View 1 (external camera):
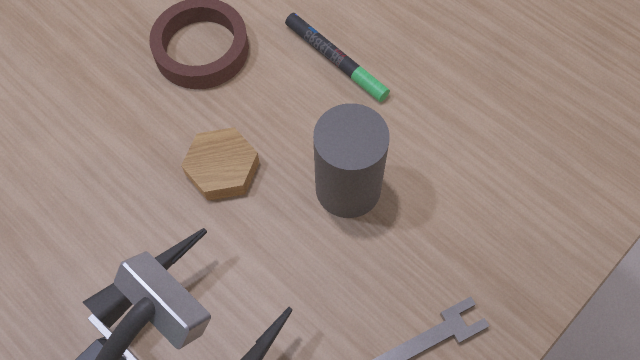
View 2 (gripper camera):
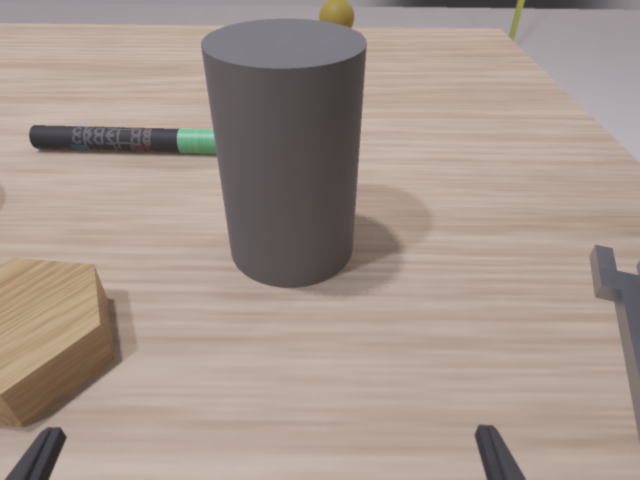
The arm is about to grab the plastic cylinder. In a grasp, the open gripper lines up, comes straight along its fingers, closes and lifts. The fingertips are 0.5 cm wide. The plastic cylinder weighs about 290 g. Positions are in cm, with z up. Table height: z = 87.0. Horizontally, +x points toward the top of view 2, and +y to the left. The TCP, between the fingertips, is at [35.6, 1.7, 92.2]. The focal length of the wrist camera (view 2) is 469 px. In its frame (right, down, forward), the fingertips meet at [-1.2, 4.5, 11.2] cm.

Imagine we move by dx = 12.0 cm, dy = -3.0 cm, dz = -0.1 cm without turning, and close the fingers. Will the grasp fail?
Yes

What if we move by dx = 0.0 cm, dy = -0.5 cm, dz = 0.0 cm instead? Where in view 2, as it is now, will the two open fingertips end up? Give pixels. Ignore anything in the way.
[88, 431] and [498, 428]
